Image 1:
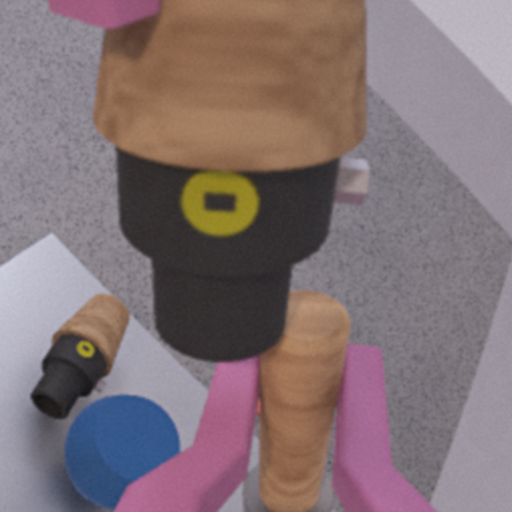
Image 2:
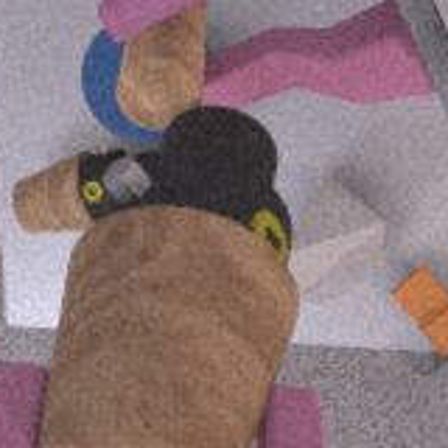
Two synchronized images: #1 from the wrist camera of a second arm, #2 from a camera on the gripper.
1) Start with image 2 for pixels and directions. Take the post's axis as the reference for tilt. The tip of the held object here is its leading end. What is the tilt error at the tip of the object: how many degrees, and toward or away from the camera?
2° toward the camera

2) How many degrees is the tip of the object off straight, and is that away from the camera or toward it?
2°, toward the camera

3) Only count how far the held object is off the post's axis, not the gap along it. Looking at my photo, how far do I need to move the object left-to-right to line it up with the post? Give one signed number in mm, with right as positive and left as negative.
-10.9 mm

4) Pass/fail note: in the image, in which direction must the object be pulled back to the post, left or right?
Left

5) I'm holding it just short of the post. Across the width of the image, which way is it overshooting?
To the right.

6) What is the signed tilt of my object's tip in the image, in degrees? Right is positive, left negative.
8°

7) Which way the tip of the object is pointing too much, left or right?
It points too much to the right.

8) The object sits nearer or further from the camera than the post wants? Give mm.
Further, 8.8 mm.

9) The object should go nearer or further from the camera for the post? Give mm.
Nearer, 8.8 mm.

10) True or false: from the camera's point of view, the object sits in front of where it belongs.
False
